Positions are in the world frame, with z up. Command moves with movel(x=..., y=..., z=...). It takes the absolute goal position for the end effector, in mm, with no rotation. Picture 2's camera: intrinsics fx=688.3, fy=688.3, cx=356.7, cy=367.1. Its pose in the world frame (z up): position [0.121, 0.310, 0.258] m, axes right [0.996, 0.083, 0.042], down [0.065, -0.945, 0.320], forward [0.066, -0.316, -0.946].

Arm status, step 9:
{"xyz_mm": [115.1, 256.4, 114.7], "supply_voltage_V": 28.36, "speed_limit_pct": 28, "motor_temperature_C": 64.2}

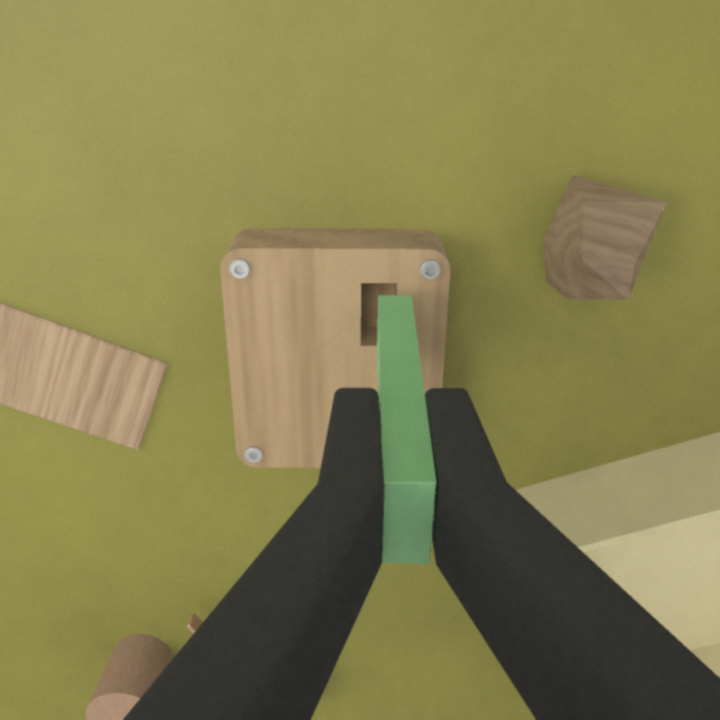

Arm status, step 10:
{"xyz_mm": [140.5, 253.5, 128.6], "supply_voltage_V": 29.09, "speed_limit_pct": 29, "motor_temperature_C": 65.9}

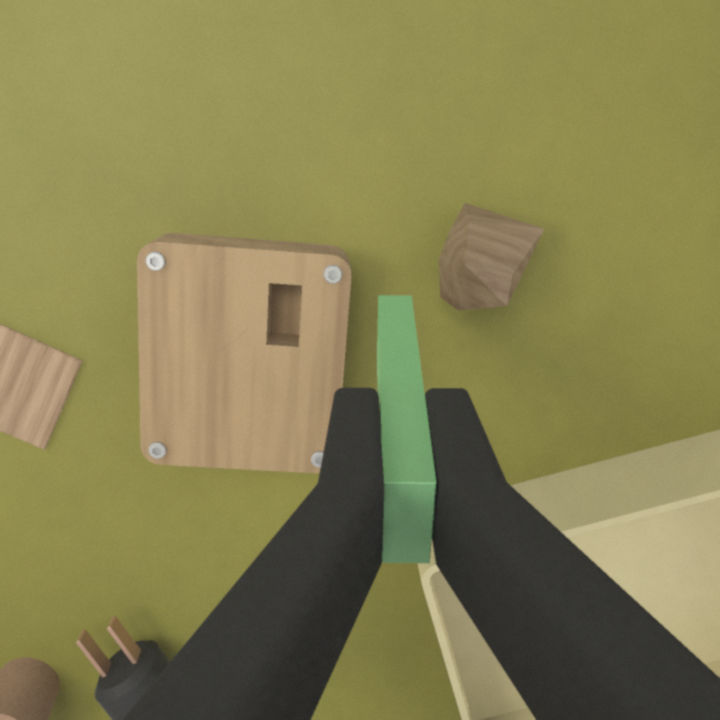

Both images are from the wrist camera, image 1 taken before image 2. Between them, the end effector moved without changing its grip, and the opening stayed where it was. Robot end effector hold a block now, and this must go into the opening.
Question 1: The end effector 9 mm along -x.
movel(x=131.5, y=253.5, z=128.6)
